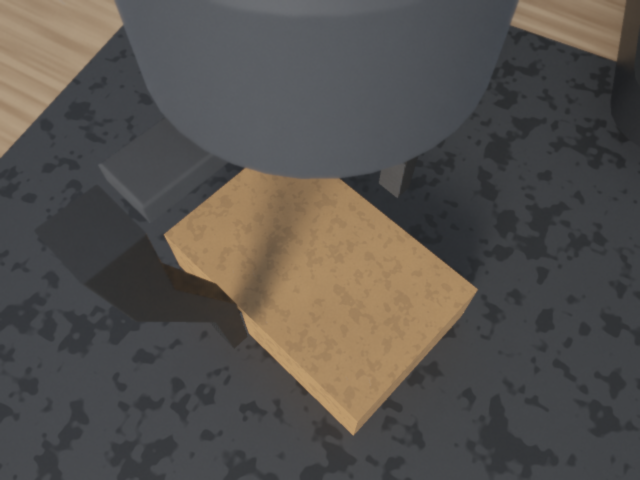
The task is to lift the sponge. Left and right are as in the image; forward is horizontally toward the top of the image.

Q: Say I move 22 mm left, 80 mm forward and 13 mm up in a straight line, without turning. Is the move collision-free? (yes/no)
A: yes
